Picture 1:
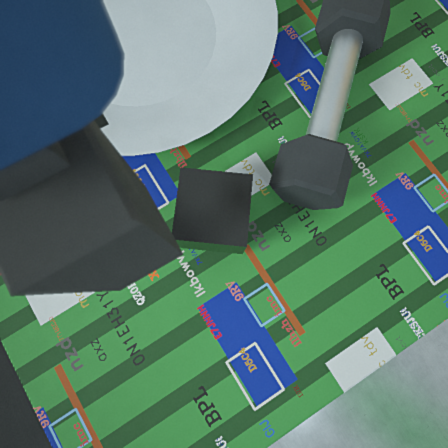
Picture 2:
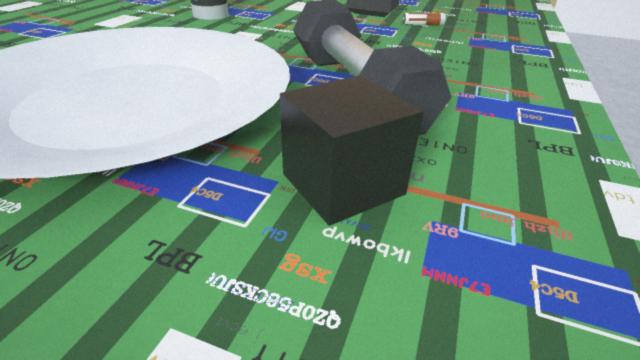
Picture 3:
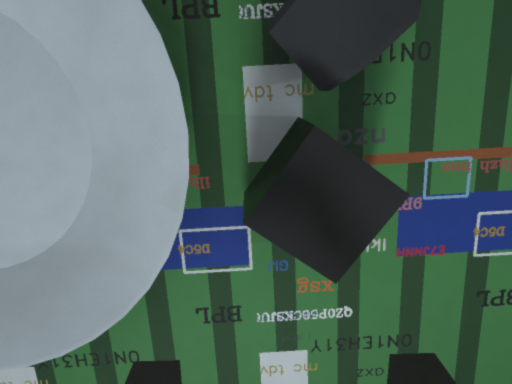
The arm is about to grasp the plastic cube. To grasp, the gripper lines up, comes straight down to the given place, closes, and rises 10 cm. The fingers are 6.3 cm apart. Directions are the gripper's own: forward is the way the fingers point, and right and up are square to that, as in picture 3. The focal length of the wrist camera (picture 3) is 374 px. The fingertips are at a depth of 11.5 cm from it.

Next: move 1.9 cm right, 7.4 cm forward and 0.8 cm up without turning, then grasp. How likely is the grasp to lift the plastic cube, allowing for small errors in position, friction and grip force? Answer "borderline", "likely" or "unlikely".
unlikely
